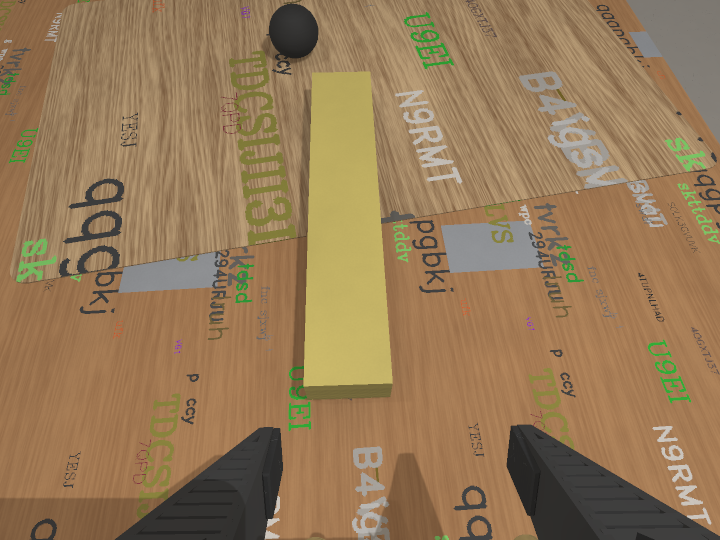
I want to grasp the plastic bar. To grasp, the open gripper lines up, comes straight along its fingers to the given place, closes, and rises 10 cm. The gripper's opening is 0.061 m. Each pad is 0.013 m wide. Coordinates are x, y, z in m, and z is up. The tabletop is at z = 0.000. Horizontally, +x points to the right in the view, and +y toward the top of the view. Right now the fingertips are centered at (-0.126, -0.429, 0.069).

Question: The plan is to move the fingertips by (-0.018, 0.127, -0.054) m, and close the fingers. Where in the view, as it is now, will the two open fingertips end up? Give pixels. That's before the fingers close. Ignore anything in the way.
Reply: (283, 206) and (404, 205)

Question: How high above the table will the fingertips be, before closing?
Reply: 0.015 m

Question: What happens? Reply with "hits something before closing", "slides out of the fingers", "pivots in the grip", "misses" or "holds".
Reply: holds

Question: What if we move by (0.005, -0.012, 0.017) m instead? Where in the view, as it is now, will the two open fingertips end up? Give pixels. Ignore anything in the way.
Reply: (290, 485) and (559, 481)

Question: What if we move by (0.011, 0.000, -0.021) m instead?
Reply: (326, 462) and (524, 460)

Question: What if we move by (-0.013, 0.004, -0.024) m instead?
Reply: (251, 451) and (443, 449)

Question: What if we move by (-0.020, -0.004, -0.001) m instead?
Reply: (205, 466) and (433, 463)

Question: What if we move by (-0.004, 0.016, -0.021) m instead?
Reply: (281, 408) and (469, 406)

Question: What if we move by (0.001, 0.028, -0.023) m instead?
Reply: (301, 376) and (480, 374)

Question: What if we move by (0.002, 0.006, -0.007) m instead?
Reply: (293, 431) and (505, 428)

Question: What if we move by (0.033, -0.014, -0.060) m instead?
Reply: (392, 524) and (561, 522)
